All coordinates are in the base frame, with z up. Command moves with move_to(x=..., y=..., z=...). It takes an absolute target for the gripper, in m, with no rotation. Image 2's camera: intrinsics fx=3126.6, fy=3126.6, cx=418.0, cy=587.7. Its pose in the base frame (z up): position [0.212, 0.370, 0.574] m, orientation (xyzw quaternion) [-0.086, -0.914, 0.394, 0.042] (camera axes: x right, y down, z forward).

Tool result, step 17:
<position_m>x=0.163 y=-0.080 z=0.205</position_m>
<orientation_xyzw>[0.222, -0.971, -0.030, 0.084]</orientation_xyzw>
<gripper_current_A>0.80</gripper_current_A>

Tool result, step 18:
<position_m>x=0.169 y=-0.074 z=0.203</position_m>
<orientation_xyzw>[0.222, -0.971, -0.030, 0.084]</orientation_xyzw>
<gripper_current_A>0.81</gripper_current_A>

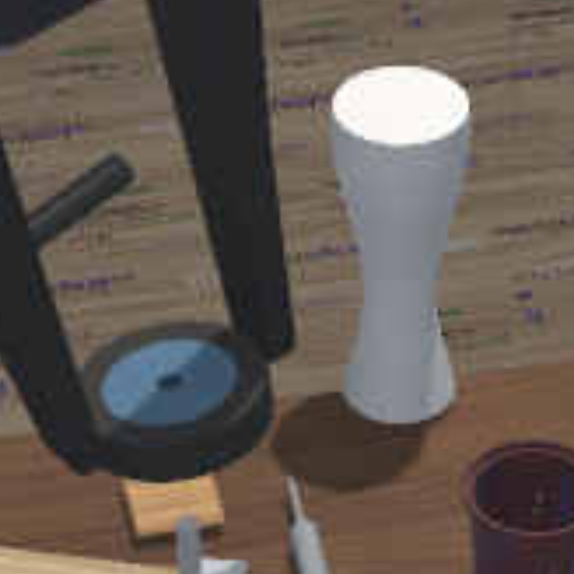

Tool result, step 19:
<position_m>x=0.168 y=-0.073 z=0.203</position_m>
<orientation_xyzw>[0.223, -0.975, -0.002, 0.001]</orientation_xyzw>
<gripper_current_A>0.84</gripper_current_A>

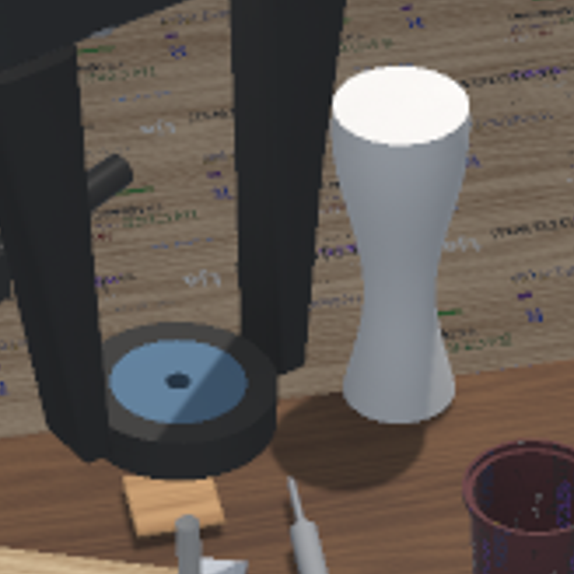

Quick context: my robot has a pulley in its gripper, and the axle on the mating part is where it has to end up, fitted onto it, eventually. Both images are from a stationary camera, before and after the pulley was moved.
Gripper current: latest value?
0.84 A
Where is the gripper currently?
x=0.168 y=-0.073 z=0.203
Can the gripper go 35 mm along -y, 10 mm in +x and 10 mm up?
move_to(x=0.178, y=-0.108, z=0.213)
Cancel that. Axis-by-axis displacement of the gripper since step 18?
x=-0.001 y=0.001 z=0.000
